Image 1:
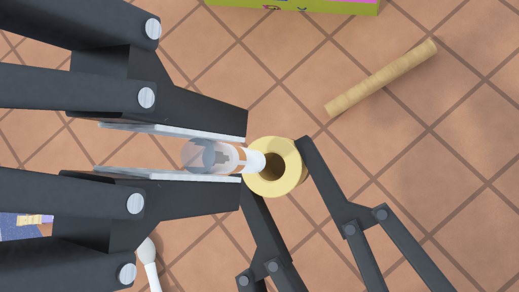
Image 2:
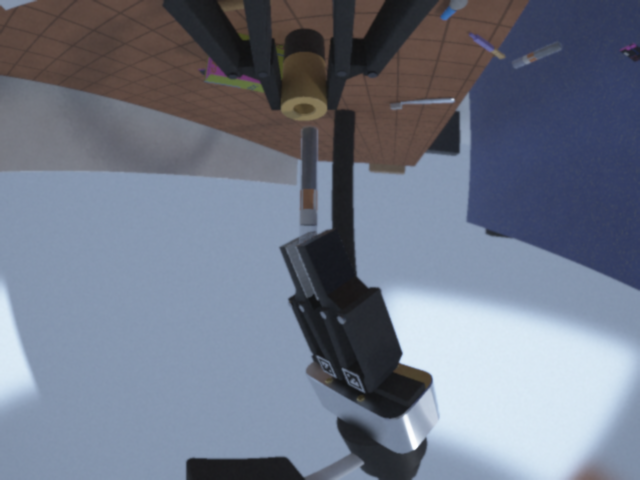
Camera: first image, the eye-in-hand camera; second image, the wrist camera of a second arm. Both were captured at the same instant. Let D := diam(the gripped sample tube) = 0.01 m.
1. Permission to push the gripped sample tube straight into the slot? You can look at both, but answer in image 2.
No. Tilt the gripped sample tube's tail end 2.4° toward the viewer, pivoting on its tip. Shift the gripped sample tube 3.5 mm to the left and 4.6 mm toward the viewer. Then guide it straight in.
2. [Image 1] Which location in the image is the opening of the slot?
x=270, y=166
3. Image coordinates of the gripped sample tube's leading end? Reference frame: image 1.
x=254, y=161
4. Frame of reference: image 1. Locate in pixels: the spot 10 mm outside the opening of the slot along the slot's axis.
x=267, y=167
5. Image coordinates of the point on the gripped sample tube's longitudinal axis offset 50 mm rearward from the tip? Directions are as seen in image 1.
x=224, y=158
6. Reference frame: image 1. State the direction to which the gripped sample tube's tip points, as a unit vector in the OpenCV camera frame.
[0.19, 0.05, 0.98]
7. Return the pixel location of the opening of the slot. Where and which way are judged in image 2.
x=303, y=109
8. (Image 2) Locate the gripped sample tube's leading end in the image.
x=309, y=128
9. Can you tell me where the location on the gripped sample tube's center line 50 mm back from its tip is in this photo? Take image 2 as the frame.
x=308, y=209
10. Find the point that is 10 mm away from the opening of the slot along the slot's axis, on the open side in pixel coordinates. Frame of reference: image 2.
x=303, y=123
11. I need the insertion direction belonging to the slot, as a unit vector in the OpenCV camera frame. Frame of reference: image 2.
[0.00, -0.99, 0.10]
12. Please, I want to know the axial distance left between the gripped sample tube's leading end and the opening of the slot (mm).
10.8 mm
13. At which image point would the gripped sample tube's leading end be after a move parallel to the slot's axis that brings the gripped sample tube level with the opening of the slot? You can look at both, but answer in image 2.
x=309, y=113
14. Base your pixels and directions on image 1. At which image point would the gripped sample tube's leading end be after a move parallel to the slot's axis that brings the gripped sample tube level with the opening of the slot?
x=259, y=161
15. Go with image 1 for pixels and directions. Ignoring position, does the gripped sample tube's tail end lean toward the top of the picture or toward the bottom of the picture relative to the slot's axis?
up
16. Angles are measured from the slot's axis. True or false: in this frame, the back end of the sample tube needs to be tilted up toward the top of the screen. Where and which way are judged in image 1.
False
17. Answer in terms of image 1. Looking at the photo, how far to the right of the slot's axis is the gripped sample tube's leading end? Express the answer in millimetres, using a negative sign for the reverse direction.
-5.2
